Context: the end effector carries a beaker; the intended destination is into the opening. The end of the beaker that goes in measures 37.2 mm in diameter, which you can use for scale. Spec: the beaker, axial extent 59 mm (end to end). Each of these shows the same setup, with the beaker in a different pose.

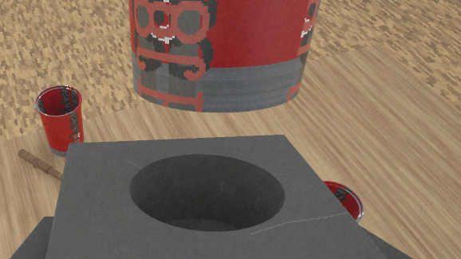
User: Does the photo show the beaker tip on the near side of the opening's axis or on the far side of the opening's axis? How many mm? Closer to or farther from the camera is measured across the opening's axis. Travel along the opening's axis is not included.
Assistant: 0.0 mm
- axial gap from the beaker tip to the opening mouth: 27.5 mm

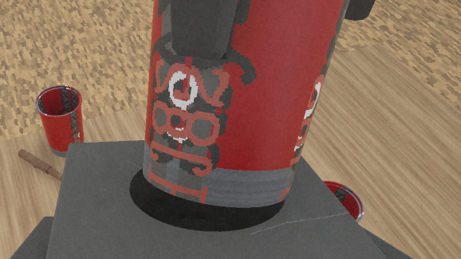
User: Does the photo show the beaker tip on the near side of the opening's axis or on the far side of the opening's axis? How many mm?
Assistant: 0.9 mm to the near side
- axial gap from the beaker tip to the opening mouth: 3.6 mm

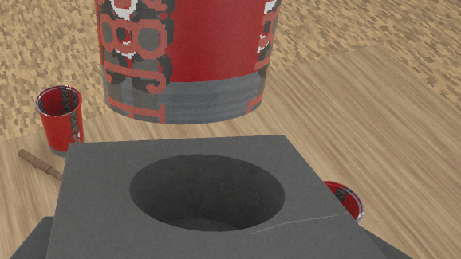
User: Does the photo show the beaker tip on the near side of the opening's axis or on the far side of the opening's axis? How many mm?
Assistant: 1.0 mm to the far side
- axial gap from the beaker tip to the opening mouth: 24.5 mm

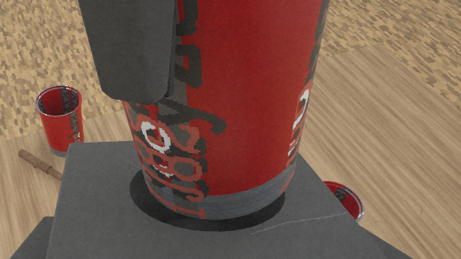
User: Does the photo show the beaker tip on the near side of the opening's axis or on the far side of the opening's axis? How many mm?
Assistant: 0.9 mm to the near side
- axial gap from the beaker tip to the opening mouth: 8.1 mm

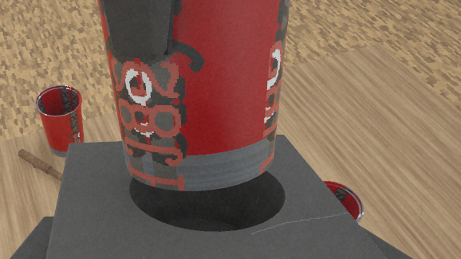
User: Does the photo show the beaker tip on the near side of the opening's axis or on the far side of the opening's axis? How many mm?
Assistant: 1.1 mm to the far side
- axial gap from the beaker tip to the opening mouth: 8.2 mm

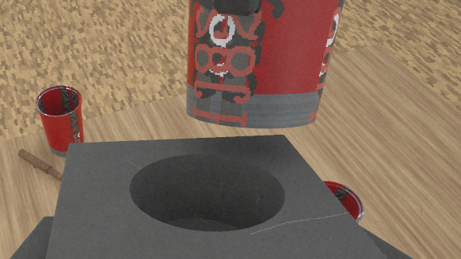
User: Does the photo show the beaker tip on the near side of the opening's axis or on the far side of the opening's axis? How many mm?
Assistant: 27.8 mm to the far side
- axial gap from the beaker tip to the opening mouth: 10.7 mm

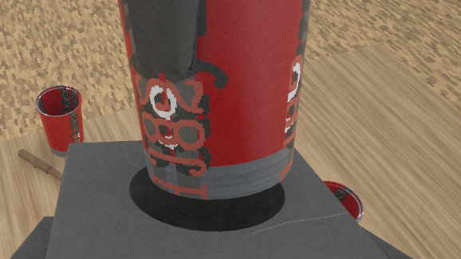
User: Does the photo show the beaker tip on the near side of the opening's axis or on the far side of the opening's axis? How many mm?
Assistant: 4.6 mm to the far side
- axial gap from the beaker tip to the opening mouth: 5.1 mm
